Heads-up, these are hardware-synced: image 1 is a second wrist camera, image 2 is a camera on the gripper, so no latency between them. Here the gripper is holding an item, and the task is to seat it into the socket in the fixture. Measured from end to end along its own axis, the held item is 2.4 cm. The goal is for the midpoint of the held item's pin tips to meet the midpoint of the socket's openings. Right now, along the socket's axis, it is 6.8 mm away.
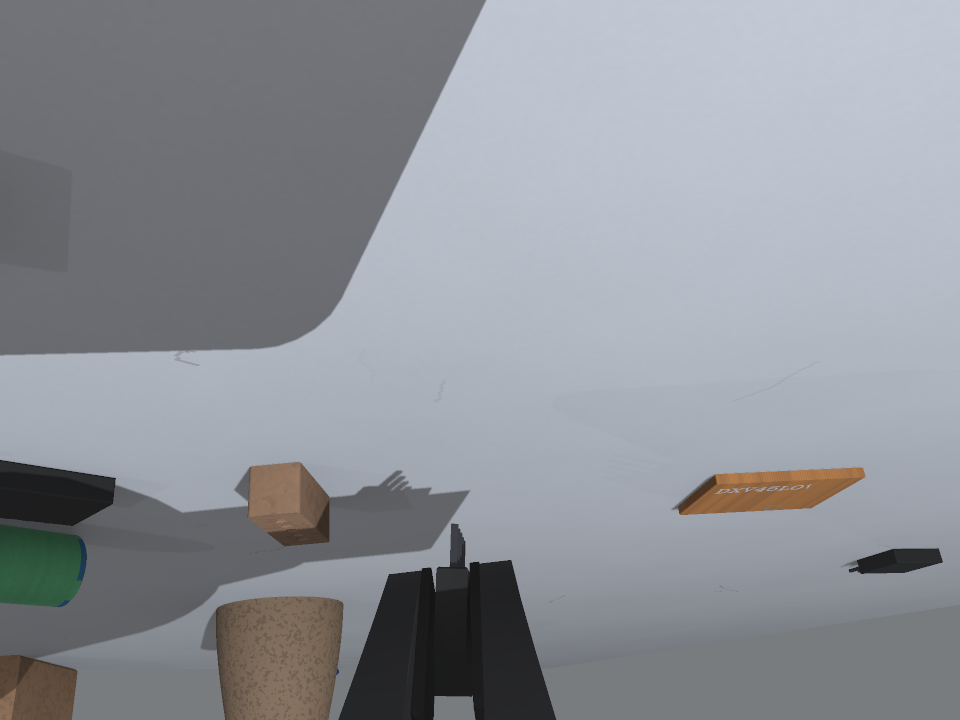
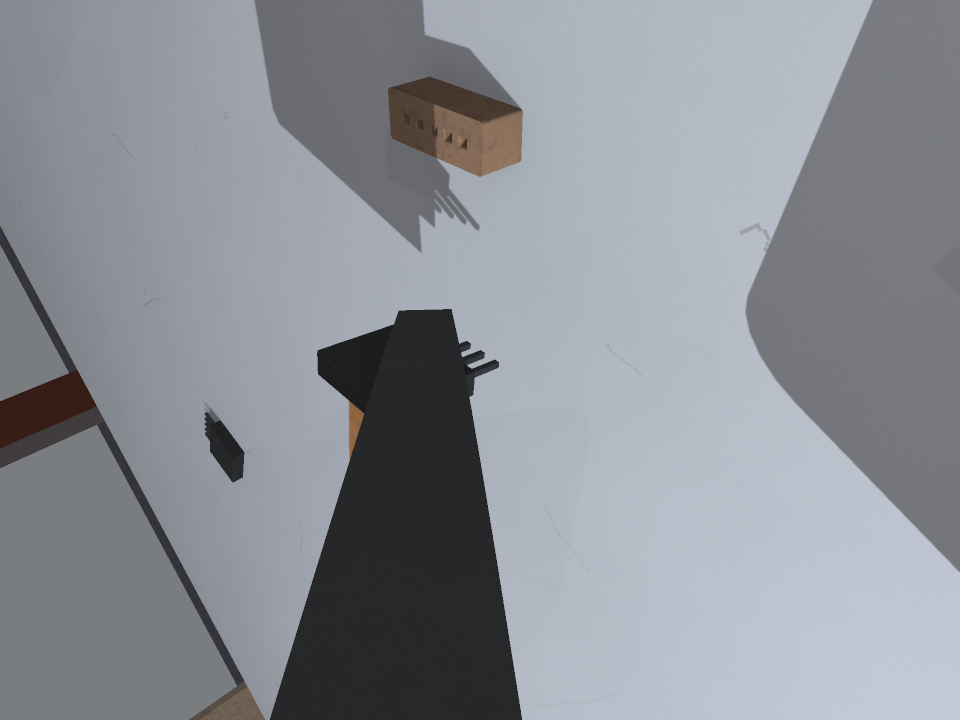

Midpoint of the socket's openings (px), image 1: [291, 530]
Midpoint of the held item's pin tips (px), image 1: [458, 533]
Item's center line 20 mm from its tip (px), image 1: [454, 670]
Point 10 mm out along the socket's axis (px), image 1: [290, 588]
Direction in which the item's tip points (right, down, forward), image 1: [0.02, -0.92, 0.38]
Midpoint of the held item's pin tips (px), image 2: [468, 344]
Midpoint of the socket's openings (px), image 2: [433, 130]
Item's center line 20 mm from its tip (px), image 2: [368, 383]
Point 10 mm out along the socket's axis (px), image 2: [383, 147]
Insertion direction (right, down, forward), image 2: [0.73, -0.40, 0.55]
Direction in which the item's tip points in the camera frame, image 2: [0.75, -0.30, 0.59]
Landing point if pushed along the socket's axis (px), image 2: [498, 329]
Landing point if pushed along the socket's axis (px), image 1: [455, 490]

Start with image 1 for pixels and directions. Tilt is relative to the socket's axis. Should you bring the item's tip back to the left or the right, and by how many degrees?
The left, 5°

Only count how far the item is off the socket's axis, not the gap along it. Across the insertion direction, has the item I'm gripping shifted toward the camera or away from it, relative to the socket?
It has shifted toward the camera.

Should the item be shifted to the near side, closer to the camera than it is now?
No

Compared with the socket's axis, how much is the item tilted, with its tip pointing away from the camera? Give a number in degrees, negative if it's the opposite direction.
-3
